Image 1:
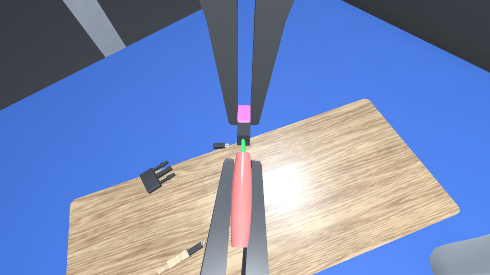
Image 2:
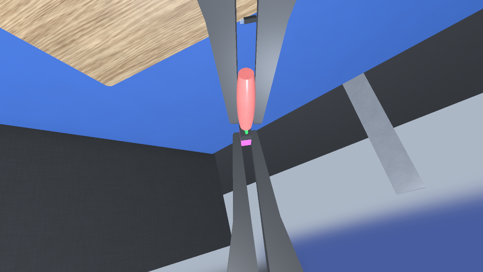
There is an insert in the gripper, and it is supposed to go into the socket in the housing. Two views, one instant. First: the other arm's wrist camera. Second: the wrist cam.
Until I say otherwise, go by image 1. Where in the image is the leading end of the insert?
(243, 140)
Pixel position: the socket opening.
(243, 140)
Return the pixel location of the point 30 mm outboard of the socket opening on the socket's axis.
(242, 190)
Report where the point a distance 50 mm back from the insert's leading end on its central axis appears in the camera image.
(239, 237)
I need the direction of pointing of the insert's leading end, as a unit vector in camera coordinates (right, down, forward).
[0.03, -0.91, 0.41]
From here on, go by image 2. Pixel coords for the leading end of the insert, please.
(245, 131)
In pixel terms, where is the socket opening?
(245, 128)
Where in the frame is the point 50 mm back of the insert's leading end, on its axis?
(246, 80)
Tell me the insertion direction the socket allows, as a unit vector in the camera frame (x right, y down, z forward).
[0.01, 0.33, 0.95]
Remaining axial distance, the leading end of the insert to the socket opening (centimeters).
0.18 cm
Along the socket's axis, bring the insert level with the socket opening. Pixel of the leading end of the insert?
(245, 132)
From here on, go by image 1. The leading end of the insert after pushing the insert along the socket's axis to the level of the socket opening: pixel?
(243, 137)
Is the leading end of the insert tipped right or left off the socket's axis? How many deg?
right, 1°
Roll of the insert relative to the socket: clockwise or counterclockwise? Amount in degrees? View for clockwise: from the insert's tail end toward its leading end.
Unclear from this view: somewhere between 5° clockwise and 30° counterclockwise. I'd look again from closer, or from another side.
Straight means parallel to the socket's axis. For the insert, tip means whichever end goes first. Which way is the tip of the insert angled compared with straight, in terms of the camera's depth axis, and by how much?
Toward the camera, 10°
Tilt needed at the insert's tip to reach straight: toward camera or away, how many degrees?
Away, 10°
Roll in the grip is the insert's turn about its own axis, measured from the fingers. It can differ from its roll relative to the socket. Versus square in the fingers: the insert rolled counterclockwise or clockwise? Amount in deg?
Unclear from this view: probably between 11° counterclockwise and 46° counterclockwise. I'd look again from closer, or from another side.
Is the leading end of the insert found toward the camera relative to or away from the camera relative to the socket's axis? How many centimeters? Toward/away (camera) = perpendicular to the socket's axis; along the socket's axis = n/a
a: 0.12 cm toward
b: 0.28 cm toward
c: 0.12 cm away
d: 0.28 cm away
b
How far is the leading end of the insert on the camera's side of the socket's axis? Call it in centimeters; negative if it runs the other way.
0.28
